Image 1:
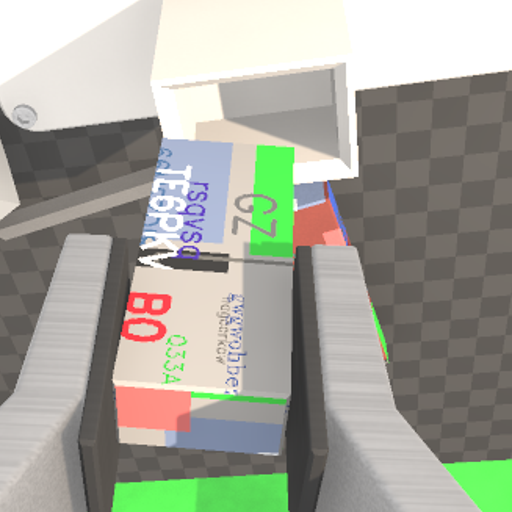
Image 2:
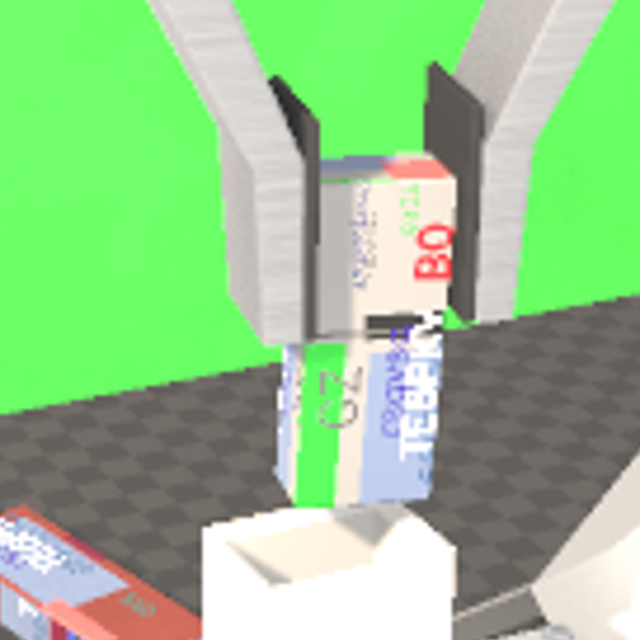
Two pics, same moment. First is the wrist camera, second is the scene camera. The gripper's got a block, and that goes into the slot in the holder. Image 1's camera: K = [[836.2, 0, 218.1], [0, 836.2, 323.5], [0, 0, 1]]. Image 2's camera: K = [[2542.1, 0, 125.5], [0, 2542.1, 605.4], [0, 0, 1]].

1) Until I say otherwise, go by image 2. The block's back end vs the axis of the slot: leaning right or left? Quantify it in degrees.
2° right
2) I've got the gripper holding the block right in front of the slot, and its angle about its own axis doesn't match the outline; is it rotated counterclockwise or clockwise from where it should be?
It's rotated 11° clockwise from where it should be.
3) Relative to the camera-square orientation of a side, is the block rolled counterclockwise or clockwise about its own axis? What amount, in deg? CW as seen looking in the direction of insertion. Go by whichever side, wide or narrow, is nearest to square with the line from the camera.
19° counterclockwise
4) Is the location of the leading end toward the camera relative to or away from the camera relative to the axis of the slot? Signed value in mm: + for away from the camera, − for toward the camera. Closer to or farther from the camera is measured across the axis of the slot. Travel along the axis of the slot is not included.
7
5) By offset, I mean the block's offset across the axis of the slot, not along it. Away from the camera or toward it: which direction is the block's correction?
Toward the camera.
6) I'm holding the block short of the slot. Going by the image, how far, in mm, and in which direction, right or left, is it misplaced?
4 mm, right
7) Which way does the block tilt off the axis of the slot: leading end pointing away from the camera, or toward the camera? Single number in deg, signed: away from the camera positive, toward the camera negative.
-1
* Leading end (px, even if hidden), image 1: (226, 172)
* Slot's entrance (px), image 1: (259, 131)
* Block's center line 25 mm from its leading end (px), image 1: (216, 263)
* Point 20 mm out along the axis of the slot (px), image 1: (260, 196)
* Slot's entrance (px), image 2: (327, 538)
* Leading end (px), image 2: (351, 489)
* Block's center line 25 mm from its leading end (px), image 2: (361, 353)
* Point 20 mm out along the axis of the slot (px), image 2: (329, 431)
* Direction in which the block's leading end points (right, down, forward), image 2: [-0.03, 0.88, 0.48]
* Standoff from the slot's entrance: 6 mm
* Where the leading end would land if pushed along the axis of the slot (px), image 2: (350, 521)
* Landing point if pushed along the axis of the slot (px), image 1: (227, 153)
